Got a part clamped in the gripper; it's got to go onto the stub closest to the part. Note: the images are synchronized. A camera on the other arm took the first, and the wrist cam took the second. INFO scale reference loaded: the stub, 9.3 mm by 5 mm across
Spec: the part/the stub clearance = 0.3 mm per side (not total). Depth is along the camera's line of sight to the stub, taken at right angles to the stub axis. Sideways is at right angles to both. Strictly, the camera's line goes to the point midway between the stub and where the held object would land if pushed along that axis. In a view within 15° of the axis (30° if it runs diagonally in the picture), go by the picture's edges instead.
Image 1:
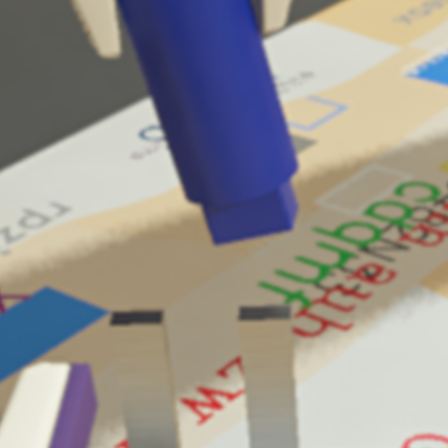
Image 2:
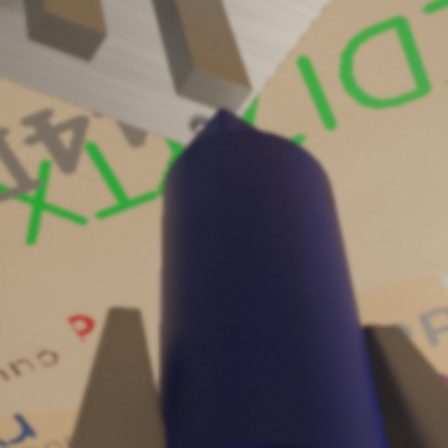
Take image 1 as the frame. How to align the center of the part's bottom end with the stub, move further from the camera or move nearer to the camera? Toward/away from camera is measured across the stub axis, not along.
Nearer
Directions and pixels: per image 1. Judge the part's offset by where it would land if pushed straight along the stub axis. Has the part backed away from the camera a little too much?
Yes
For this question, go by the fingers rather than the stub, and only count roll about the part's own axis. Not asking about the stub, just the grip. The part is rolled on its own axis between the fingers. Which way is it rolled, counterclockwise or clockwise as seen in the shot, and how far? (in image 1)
Clockwise, 25°
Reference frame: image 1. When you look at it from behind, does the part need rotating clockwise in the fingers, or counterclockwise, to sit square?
counterclockwise
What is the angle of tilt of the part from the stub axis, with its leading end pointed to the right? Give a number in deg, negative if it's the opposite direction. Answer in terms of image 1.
+12
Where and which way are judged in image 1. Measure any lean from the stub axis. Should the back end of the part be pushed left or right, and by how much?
Right, 12°
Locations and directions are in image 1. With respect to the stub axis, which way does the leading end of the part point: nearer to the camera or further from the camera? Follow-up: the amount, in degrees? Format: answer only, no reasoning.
Nearer, 5 degrees
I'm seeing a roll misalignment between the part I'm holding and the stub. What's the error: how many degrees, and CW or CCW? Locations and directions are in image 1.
6° CW
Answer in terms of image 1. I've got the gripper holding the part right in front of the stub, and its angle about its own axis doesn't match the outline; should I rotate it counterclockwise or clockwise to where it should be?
Rotate it 6° counterclockwise.
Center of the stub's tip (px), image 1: (264, 312)
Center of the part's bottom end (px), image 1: (256, 226)
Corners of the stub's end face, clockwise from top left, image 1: (239, 306), (290, 304), (290, 319), (237, 321)
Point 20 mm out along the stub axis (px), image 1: (256, 212)
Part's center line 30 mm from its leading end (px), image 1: (203, 61)
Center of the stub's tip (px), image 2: (214, 93)
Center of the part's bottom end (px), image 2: (243, 161)
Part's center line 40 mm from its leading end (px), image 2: (263, 372)
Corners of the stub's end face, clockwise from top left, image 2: (195, 68), (253, 90), (233, 117), (175, 95)
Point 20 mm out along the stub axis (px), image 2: (244, 189)
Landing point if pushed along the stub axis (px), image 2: (219, 83)
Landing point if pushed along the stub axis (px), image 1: (263, 308)
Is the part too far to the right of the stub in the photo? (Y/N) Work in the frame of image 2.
Y
